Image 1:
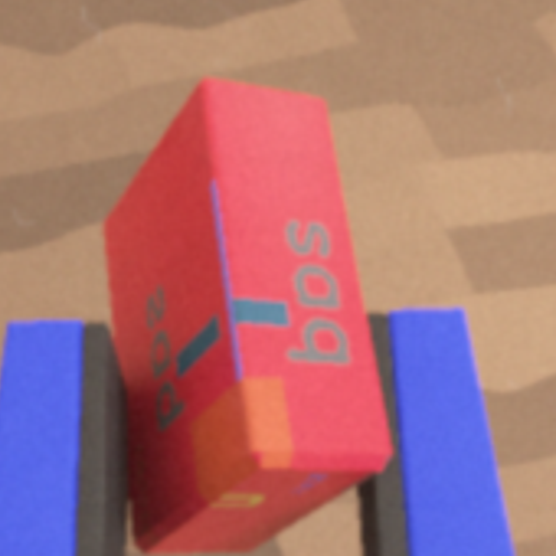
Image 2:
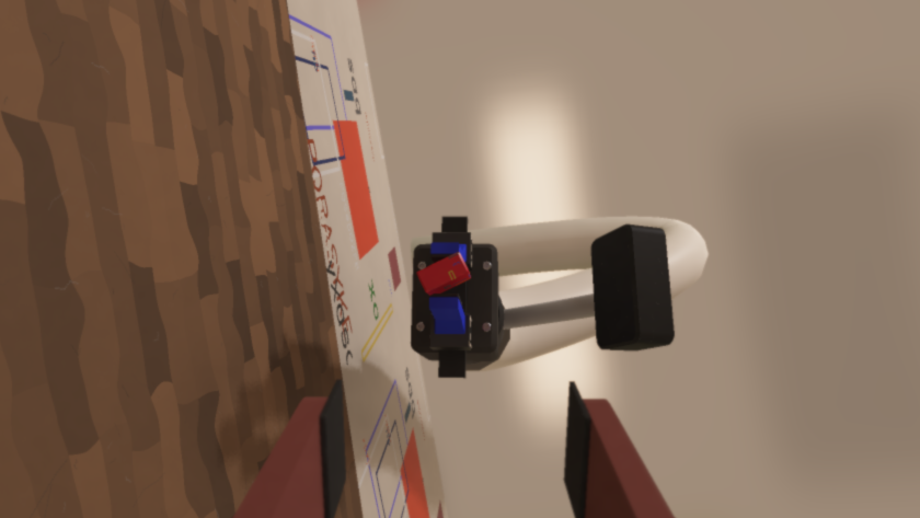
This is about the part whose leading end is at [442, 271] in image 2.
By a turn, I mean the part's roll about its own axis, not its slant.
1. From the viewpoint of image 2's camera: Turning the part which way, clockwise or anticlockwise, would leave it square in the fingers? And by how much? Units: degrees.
26.6 deg clockwise
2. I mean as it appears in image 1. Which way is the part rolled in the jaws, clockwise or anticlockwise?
Clockwise
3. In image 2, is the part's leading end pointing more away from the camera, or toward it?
Toward
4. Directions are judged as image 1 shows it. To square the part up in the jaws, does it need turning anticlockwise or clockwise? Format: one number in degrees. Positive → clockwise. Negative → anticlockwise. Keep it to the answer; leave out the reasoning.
-26.6
